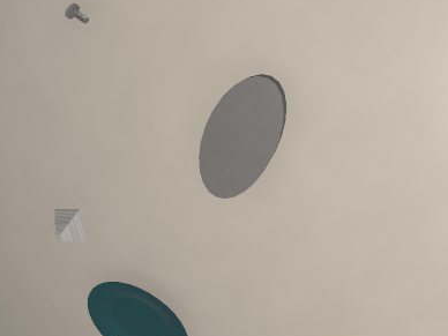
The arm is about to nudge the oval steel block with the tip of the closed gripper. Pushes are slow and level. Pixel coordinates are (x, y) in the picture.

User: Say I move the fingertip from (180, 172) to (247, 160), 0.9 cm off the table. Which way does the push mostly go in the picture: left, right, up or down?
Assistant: right

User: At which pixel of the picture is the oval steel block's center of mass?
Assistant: (241, 138)

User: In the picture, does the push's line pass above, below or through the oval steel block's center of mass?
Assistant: Below it

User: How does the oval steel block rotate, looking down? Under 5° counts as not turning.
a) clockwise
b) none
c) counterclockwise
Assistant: c
